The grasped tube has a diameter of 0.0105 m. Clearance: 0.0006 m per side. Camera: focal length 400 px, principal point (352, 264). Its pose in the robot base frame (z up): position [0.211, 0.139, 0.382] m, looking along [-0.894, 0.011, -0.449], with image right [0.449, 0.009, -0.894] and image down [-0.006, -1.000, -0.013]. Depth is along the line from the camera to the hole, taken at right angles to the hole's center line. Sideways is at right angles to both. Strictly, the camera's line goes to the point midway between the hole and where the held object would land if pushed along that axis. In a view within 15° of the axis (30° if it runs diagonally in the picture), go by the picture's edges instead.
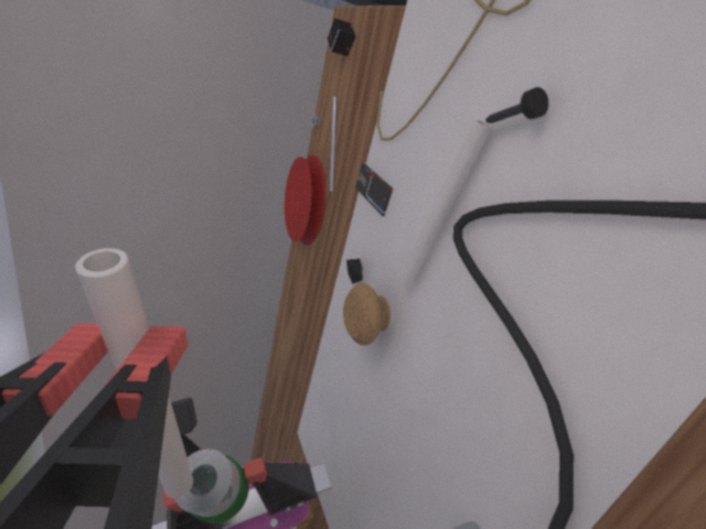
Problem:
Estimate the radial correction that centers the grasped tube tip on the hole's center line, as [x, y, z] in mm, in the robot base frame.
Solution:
[-0.5, 3.2, -4.4]
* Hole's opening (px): (202, 479)
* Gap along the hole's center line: 17.4 mm
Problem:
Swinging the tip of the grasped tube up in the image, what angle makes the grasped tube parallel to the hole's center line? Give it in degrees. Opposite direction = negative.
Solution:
16
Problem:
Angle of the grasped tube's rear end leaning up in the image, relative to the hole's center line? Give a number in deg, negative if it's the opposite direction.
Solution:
16
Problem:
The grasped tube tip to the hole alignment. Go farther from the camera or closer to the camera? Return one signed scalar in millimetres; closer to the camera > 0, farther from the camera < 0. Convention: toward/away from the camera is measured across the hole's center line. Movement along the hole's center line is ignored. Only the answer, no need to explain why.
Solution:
2.0
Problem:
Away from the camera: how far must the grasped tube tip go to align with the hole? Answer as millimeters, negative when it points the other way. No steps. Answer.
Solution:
-2.0
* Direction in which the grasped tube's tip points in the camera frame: [-0.11, 0.78, 0.61]
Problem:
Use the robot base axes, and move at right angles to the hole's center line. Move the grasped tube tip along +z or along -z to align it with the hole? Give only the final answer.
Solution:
-z
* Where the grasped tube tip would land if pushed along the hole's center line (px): (191, 490)
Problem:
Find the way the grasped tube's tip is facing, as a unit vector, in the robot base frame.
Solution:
[-0.60, -0.78, -0.18]
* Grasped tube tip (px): (179, 484)
